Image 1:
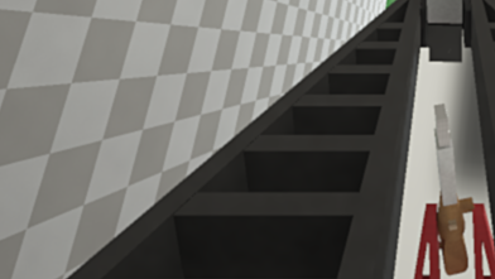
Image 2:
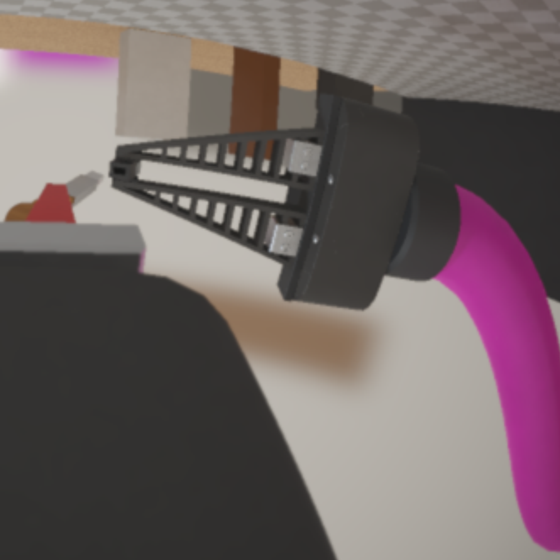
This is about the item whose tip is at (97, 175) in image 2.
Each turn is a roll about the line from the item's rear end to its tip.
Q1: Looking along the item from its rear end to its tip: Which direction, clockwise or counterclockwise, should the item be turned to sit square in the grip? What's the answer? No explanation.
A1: Counterclockwise
